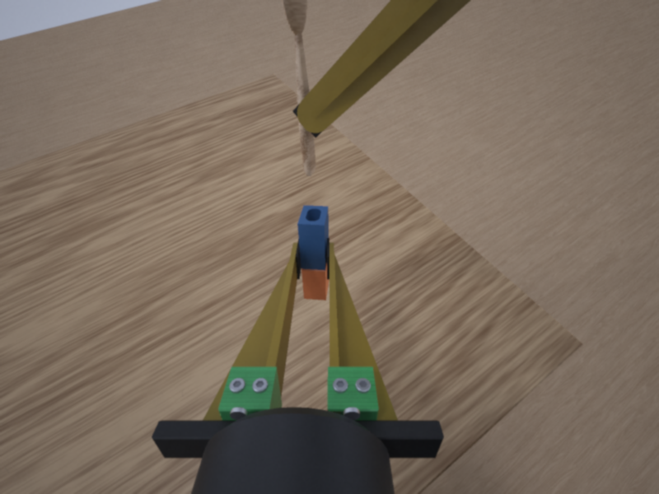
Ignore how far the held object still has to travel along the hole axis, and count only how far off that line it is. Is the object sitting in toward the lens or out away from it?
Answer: out
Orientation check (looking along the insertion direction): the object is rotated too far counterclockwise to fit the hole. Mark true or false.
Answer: False
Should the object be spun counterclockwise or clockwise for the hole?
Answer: Counterclockwise
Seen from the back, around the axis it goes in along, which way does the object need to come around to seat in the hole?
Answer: Counterclockwise
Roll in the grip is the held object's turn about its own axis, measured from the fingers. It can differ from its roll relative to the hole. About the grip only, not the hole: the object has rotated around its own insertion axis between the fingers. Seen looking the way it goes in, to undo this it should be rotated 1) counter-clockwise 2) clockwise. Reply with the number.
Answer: 1
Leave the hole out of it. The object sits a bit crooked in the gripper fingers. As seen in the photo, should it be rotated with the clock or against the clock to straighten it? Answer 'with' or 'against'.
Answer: against
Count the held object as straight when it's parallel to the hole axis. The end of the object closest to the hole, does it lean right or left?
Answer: It leans right.
